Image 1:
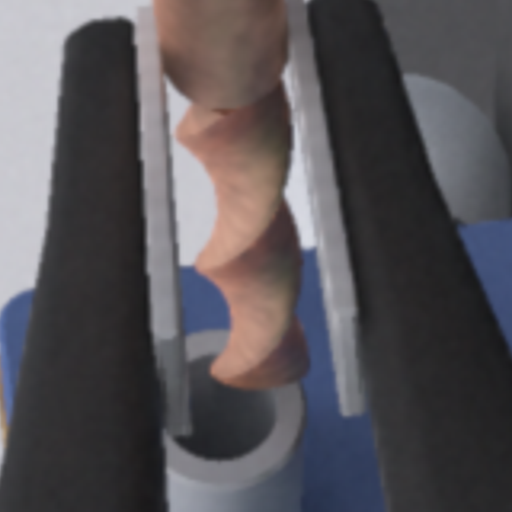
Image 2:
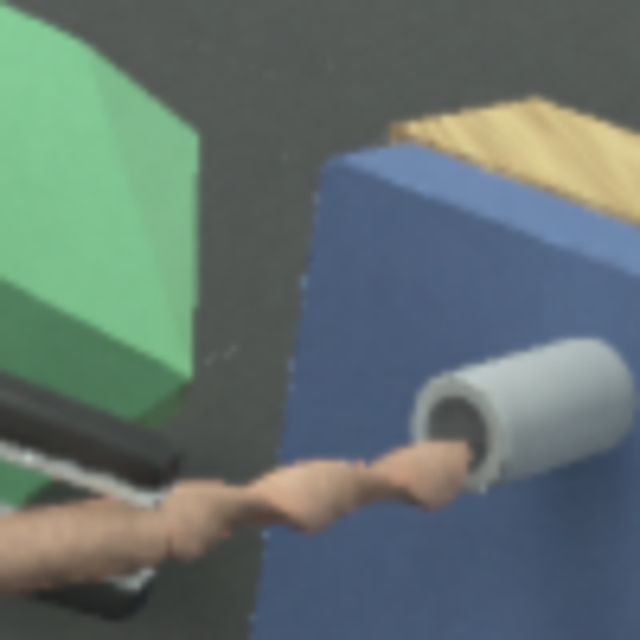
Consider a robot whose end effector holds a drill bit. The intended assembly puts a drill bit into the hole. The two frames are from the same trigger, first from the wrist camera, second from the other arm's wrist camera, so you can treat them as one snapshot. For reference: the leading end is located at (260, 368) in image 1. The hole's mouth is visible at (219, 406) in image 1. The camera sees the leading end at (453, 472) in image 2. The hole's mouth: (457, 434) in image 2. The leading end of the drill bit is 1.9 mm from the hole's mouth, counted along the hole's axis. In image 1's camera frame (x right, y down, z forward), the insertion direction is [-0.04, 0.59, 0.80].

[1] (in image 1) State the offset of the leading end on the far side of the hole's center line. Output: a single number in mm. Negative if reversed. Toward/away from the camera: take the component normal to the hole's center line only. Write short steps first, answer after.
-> Image 1: leading end at (260, 368), hole at (219, 406)
Image 2: leading end at (453, 472), hole at (457, 434)
Let g be the gap along the axis, d the offset away from image 1's camera, and s the offset to the right in image 1
s ≈ 2.9 mm
In image 1 it looks 2.7 mm out along the axis: 0.42 g + 0.91 d - 0.02 s = 2.7
In image 2 it looks 1.6 mm out along the axis: 0.64 g - 0.55 d + 0.53 s = 1.6
Solving: g = 1.9 mm, d = 2.1 mm
=> 2.1

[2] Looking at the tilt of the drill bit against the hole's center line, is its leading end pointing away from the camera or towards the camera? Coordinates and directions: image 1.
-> Away

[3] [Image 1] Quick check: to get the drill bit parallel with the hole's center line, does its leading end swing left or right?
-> Left
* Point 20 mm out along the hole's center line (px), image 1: (220, 276)
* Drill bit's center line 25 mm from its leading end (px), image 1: (243, 216)
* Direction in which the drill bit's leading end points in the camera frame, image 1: [0.02, 0.55, 0.84]
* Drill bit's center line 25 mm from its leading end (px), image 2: (292, 502)
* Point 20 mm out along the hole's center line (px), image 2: (335, 472)
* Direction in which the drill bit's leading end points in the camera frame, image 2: [0.69, -0.08, 0.72]
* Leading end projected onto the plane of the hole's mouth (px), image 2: (464, 468)
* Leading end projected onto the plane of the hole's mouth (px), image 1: (260, 379)
